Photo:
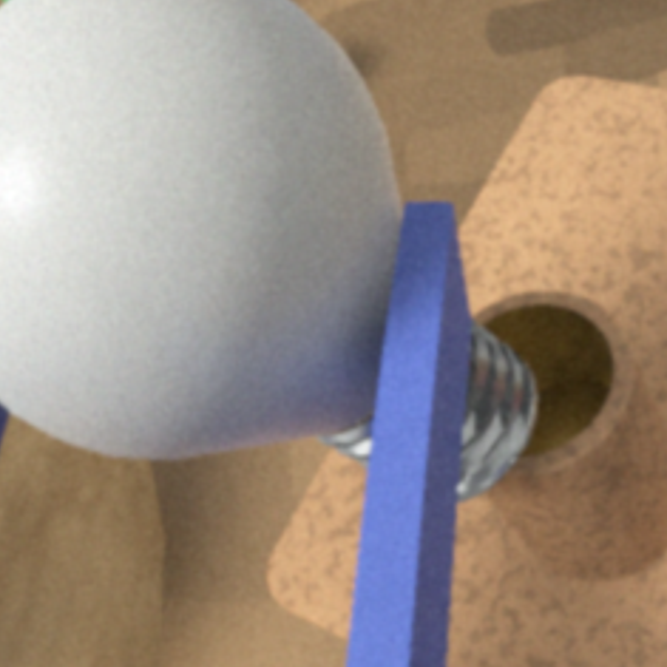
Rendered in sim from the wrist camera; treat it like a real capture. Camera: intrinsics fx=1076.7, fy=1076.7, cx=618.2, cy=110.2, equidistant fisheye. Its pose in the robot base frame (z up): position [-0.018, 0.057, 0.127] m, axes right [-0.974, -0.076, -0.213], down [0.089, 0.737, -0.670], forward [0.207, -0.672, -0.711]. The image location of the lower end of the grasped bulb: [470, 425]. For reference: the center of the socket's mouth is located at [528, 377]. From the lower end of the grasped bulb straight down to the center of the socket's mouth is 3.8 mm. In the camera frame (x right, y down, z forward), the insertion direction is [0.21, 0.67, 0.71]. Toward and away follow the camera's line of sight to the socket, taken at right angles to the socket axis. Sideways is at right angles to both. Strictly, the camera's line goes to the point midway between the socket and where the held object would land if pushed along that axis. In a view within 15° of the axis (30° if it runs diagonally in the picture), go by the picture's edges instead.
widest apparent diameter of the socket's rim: 175 px
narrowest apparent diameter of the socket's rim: 145 px
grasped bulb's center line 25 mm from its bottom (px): [280, 299]
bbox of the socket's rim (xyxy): [445, 304, 614, 456]
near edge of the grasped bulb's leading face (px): [499, 480]
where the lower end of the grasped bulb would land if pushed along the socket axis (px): [483, 442]
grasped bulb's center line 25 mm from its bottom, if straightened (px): [367, 281]
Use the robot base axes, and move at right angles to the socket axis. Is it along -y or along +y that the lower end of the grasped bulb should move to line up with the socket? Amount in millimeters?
7.3 mm -y
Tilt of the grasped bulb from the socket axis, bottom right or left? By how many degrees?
16° right
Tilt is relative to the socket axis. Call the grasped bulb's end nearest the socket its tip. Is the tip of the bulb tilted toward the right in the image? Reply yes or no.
yes
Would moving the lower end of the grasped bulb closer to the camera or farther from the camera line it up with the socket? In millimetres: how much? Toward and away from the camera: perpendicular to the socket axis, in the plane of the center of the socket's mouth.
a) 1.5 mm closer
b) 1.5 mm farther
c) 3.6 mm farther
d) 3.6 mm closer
c
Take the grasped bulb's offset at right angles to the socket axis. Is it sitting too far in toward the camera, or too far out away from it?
Too far in toward the camera
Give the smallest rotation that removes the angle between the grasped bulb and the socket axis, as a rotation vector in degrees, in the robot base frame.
[1, -20, 0]
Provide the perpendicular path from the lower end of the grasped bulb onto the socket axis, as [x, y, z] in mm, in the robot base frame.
[-3.7, -7.3, 0.0]
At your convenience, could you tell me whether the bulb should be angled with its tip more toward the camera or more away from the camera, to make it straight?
Away
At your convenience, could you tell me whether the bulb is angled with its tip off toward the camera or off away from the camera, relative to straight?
Toward
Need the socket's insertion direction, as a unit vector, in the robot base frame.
[0.00, 0.00, -1.00]
